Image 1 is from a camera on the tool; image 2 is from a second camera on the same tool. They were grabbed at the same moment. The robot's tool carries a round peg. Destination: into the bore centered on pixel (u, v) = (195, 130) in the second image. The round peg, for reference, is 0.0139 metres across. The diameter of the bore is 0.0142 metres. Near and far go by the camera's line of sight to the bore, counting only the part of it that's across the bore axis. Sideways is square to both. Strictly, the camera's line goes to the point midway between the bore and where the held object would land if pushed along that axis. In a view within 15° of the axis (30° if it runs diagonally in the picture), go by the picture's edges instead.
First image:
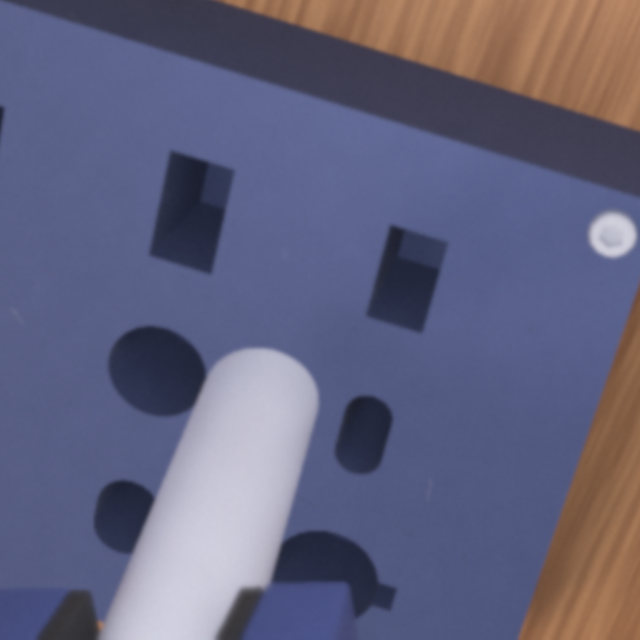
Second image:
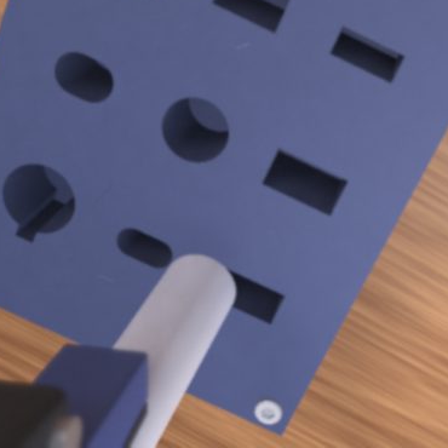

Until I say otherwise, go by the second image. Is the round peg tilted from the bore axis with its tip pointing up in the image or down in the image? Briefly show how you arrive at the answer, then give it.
Tip at (202, 282)
20 mm back along its center line: (165, 343)
If it were straight, that would be at (174, 335)
The difference has a component of 8.8 px down in the image
At about 5.09 px/mm, that's 8.8 / 5.09 = 1.7 mm
Its back end leans asin(1.7 / 20) = 5° that way, so its tip points up in the image
=> up

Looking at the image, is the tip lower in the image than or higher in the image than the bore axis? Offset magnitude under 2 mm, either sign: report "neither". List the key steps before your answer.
Tip at (202, 282), bore at (195, 130)
Gap along the axis ≈ 21.9 mm
Pushed straight in, it lands at (228, 235)
Its miss has a component of 104.6 px down in the image
Scale that way ≈ 4.44 px/mm
Offset = 104.6 / 4.44 = 23.6 mm
=> lower

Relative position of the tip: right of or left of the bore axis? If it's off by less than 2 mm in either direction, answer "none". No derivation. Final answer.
right

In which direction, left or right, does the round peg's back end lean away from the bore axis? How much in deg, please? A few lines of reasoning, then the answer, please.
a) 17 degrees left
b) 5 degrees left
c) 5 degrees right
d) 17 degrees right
Tip at (202, 282)
20 mm back along its center line: (165, 343)
If it were straight, that would be at (174, 335)
The difference has a component of 9.8 px left
At about 5.67 px/mm, that's 9.8 / 5.67 = 1.7 mm
Its back end leans asin(1.7 / 20) = 5° that way, so its tip points right
=> b
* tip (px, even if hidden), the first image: (263, 391)
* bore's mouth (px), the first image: (157, 371)
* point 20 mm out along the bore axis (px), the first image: (101, 442)
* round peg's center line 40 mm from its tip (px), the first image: (188, 609)
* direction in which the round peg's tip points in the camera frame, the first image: [0.00, -0.41, 0.91]
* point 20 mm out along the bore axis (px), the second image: (167, 162)
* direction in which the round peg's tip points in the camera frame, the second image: [0.18, -0.41, 0.89]
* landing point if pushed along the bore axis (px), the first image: (309, 317)
